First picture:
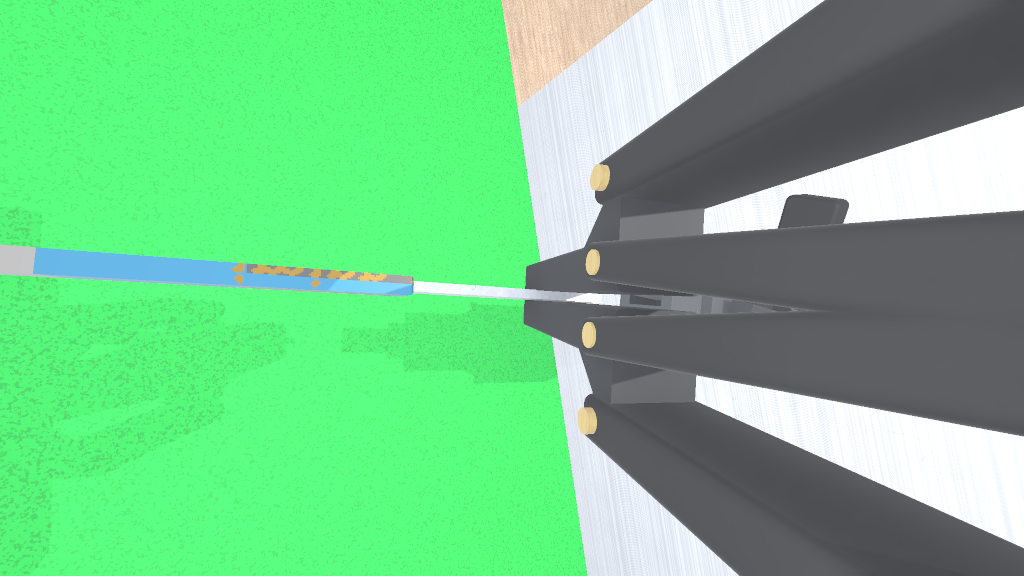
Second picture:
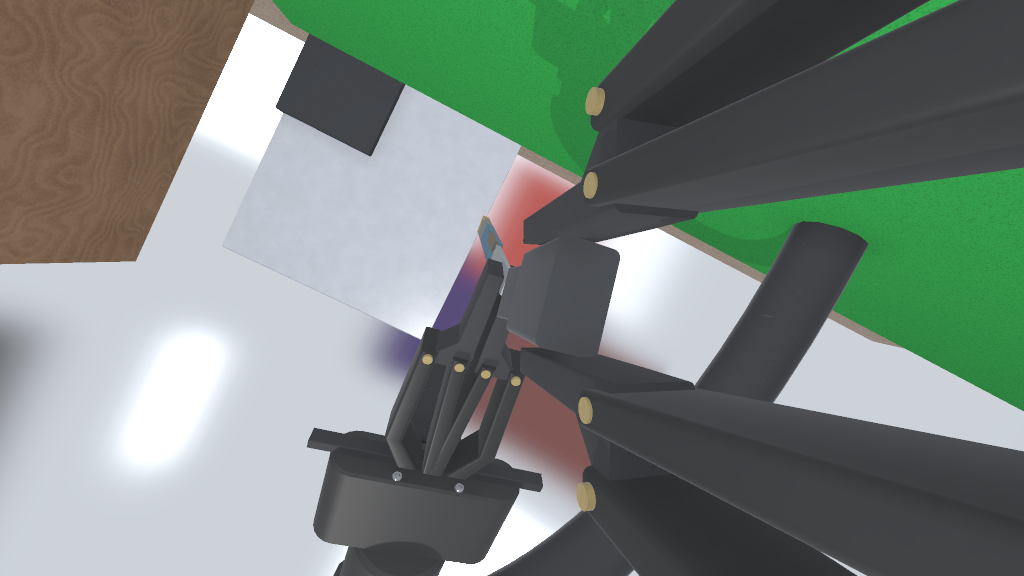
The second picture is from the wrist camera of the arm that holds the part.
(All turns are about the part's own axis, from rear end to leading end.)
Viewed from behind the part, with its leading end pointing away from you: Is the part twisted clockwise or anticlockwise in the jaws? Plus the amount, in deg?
Clockwise, 13 degrees

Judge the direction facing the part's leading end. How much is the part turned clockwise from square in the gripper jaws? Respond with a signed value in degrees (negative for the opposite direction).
-13

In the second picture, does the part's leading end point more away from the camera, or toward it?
Away

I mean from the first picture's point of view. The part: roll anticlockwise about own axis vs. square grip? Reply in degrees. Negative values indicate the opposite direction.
13
